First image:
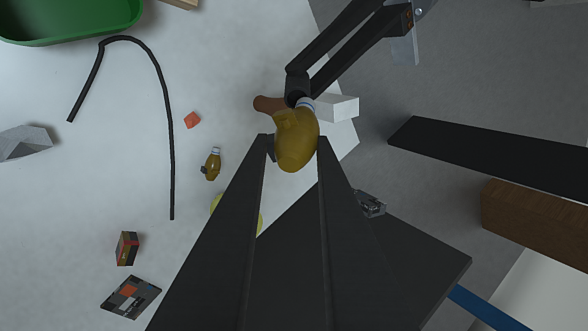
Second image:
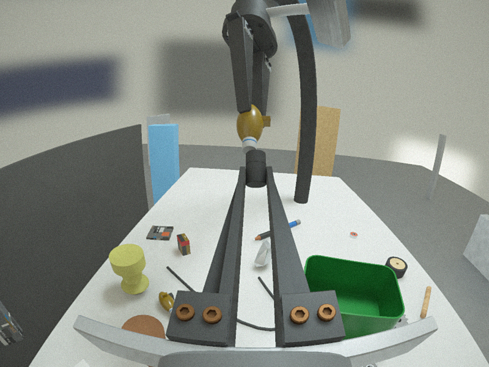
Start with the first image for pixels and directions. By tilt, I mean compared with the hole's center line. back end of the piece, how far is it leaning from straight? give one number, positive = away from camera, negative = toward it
+3°

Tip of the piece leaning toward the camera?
Yes

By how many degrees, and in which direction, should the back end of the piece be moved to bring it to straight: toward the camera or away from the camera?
3°, toward the camera

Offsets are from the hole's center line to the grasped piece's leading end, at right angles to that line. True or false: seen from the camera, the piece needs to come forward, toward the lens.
True

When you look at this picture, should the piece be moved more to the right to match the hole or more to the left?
left

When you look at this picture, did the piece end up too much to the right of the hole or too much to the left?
right

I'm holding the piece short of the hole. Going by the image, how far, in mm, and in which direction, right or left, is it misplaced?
5 mm, right

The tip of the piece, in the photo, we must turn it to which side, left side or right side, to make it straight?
left

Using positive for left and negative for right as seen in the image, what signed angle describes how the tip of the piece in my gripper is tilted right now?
-10°
